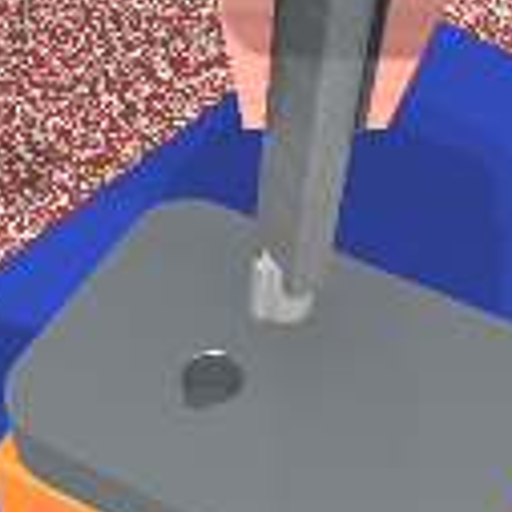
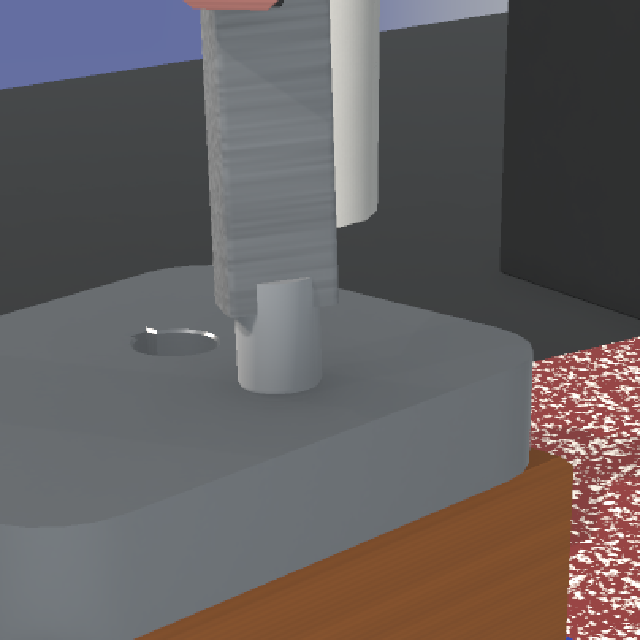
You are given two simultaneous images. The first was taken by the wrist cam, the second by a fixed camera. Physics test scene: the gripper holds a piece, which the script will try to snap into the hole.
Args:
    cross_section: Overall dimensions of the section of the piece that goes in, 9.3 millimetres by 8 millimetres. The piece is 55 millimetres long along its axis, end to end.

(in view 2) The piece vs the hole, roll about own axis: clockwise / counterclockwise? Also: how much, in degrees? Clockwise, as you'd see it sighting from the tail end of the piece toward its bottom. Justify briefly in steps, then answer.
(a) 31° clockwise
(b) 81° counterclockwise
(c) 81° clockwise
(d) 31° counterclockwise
Across its bottom, its midline runs from (241, 386) to (318, 376)
Matched to the hole, that would run from (252, 391) to (307, 371)
So it's rolled about 31° clockwise
Final answer: a
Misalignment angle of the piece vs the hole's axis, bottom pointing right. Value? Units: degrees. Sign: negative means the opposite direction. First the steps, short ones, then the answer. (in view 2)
Bottom at (280, 381)
30 mm back along its center line: (266, 70)
If it were straight, that would be at (278, 69)
The difference has a component of 11.9 px left
At about 11.05 px/mm, that's 11.9 / 11.05 = 1.1 mm
Its tail end leans asin(1.1 / 30) = 2° that way, so its bottom points right
Final answer: +2
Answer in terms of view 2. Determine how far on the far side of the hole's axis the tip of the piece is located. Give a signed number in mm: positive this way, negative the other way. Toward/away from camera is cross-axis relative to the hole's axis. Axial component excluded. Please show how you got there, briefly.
View 2: bottom at (280, 381), hole at (174, 342)
View 1: bottom at (284, 302), hole at (211, 377)
Let g be the gap along the axis, d the offset away from view 2's camera, and s the offset to the right in view 2
s ≈ 10.3 mm
In view 2 it looks -4.0 mm out along the axis: 0.95 g + 0.31 d - 0.01 s = -4.0
In view 1 it looks 10.1 mm across the axis (right is positive): -0.96 d - 0.29 s = 10.1
Solving: g = 0.3 mm, d = -13.6 mm
Final answer: -13.6
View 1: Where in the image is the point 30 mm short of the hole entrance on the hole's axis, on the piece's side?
(217, 220)
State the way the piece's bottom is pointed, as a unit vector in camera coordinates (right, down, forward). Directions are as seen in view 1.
[0.01, 0.56, 0.83]
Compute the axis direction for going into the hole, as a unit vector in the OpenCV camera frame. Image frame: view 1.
[0.01, 0.59, 0.81]
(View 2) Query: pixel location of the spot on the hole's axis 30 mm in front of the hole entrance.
(168, 48)
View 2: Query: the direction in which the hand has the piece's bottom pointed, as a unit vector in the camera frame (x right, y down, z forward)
[0.08, 0.93, 0.35]
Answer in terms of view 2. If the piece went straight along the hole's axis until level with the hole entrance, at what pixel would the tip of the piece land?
(280, 384)
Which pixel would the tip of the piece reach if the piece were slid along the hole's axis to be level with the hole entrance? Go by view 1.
(284, 303)
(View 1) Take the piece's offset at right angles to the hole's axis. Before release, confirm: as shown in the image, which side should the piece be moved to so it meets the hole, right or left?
Left
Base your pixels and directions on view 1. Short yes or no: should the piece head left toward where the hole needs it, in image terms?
Yes
